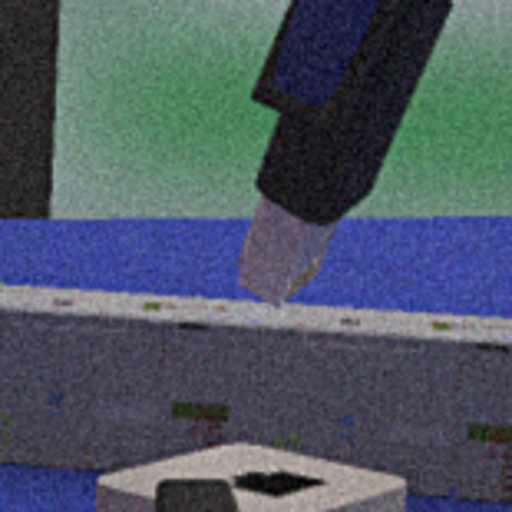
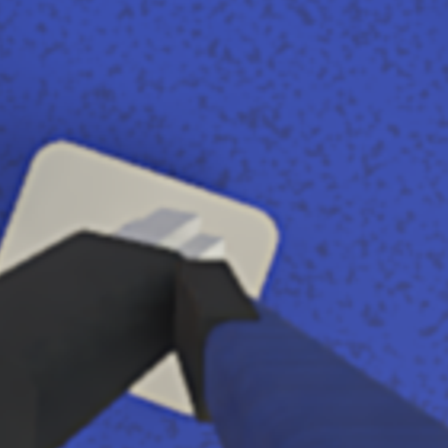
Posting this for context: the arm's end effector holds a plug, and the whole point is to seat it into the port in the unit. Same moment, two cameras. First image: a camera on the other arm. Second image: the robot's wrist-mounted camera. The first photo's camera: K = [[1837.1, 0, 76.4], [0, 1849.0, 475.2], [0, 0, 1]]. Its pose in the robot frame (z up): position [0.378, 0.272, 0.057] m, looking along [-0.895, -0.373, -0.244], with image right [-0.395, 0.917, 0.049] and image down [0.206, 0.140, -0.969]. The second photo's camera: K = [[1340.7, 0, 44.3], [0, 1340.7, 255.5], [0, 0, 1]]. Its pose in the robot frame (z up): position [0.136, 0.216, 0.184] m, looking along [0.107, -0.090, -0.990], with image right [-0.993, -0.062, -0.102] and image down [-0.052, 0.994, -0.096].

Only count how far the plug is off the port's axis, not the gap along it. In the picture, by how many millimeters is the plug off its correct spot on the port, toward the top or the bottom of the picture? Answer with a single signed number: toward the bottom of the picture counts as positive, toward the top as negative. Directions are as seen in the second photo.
-4.0 mm

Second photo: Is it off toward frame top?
Yes

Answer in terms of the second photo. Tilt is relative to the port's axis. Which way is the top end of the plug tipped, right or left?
It's tipped left.

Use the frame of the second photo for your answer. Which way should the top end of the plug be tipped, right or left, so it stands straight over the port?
It should be tipped right.

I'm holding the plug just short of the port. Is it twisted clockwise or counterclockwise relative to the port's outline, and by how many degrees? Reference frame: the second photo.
Counterclockwise, 10 degrees.

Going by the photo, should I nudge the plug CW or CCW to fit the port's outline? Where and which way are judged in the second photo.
Nudge it 10° CW.

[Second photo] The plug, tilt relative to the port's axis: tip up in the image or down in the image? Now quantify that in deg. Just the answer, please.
up, 20°

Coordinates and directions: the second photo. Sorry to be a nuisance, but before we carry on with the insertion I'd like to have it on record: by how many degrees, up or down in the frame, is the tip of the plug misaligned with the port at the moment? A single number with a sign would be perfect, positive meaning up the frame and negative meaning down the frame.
+20°
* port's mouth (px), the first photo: [278, 484]
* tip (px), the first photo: [277, 280]
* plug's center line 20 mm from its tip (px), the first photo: [324, 157]
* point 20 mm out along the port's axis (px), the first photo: [290, 337]
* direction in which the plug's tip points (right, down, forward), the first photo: [-0.23, 0.72, 0.66]
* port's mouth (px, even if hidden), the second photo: [127, 300]
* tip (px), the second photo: [177, 253]
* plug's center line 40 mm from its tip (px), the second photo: [21, 361]
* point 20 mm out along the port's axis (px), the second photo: [121, 290]
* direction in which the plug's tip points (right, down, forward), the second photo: [0.45, -0.26, 0.85]
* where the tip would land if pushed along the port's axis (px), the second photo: [177, 272]
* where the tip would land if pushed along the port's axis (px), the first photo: [263, 469]

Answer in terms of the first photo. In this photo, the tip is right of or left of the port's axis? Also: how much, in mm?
left, 2.3 mm
